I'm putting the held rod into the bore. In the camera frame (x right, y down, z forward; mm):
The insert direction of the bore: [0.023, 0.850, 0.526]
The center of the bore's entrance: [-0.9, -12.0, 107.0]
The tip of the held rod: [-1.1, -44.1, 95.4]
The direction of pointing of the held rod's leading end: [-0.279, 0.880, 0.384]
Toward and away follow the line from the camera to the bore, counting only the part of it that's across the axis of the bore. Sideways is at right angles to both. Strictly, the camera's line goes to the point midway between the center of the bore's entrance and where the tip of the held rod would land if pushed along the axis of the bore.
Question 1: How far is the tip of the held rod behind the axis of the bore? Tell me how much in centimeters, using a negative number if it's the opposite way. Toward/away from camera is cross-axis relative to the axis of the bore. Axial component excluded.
0.70
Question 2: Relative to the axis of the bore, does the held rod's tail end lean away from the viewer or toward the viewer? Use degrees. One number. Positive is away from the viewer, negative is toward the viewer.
8
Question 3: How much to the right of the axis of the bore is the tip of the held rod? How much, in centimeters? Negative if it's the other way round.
0.07
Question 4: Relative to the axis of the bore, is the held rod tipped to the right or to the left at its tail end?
right
